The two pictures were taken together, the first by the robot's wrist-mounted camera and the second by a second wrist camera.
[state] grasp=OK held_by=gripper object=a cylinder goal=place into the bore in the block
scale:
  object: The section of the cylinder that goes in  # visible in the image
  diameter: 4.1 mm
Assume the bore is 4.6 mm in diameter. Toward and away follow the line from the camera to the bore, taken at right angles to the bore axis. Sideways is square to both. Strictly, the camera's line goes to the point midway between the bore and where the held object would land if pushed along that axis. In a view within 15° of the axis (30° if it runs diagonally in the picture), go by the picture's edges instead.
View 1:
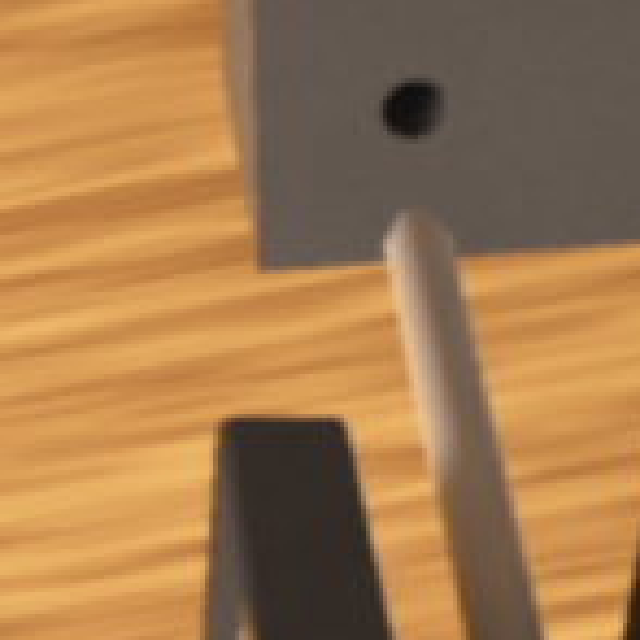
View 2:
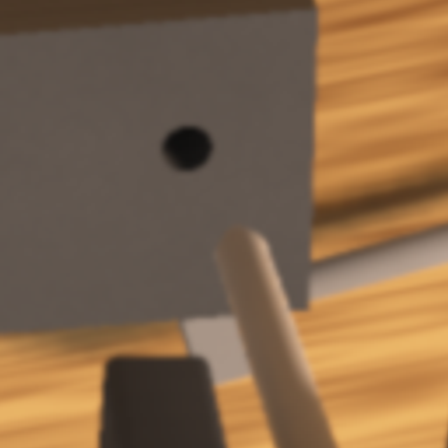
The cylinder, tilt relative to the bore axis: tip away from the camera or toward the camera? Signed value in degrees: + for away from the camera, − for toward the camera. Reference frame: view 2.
3
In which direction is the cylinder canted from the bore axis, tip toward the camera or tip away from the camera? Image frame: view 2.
Away
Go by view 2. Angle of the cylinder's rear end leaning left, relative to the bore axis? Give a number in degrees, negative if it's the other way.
-2
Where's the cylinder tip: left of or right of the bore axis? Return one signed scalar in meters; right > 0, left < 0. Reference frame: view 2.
0.002
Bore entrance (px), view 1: (414, 109)
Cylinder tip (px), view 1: (413, 224)
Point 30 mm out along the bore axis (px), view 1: (483, 335)
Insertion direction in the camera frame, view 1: [0.00, -0.59, 0.81]
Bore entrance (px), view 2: (187, 149)
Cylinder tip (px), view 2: (236, 239)
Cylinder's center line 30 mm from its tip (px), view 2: (301, 434)
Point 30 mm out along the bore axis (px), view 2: (230, 333)
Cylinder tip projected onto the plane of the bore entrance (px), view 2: (212, 147)
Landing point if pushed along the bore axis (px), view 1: (381, 111)
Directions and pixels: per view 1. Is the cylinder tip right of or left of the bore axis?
Left
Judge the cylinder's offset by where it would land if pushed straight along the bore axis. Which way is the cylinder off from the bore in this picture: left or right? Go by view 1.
left
